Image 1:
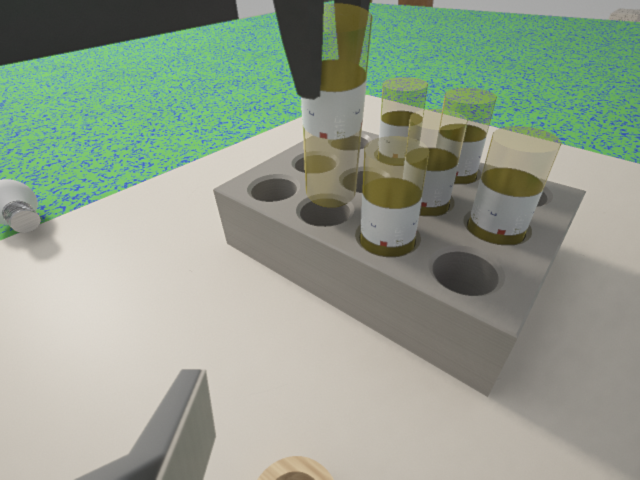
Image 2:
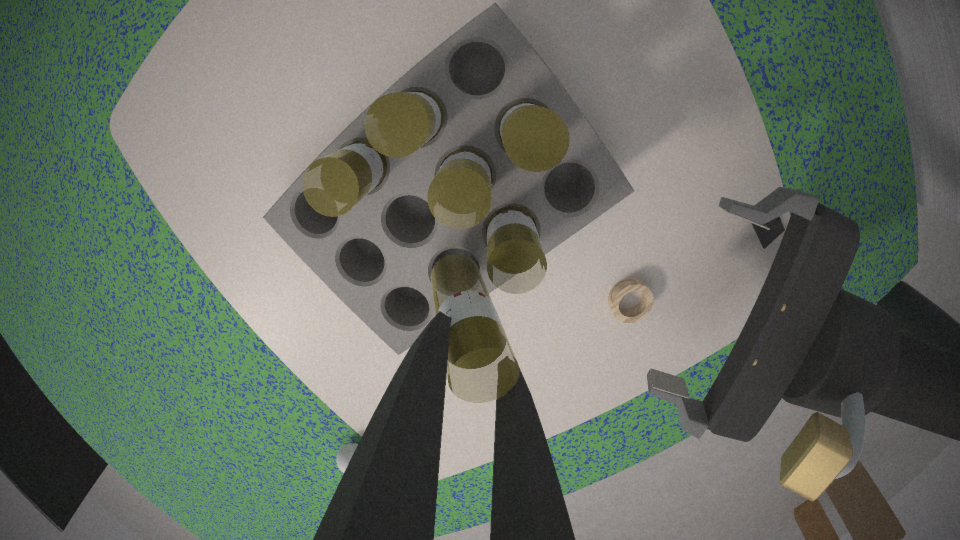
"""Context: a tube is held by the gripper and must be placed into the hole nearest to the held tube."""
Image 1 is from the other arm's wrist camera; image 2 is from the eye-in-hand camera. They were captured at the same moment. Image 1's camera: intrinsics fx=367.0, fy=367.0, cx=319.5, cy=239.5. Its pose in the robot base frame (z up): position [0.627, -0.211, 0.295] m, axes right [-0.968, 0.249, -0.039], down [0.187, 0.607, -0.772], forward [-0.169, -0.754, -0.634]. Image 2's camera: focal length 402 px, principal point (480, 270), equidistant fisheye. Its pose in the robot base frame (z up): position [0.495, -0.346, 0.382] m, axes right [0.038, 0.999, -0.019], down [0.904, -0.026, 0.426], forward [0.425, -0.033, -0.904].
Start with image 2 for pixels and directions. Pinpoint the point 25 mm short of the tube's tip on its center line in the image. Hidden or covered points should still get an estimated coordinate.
(461, 299)
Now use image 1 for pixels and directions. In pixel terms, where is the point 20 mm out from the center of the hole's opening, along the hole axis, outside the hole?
(323, 175)
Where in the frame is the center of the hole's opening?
(325, 209)
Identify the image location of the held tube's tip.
(330, 191)
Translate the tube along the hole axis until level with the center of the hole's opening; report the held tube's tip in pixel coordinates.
(331, 208)
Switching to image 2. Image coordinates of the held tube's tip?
(455, 275)
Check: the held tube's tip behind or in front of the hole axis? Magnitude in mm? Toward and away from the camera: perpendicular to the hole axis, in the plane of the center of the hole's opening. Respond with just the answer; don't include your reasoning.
3.3 mm in front
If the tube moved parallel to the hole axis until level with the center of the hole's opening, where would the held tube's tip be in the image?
(456, 266)
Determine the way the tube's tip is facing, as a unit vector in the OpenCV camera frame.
[-0.18, -0.43, 0.89]
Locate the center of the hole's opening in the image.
(455, 272)
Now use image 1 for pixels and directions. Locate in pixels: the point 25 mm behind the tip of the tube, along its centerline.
(331, 150)
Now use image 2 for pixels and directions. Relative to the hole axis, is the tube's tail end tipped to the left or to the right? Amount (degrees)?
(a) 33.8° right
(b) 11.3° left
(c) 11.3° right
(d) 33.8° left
c
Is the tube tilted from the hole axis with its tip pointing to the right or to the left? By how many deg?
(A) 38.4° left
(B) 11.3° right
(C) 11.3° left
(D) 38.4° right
C
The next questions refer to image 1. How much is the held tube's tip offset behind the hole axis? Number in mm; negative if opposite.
0.3
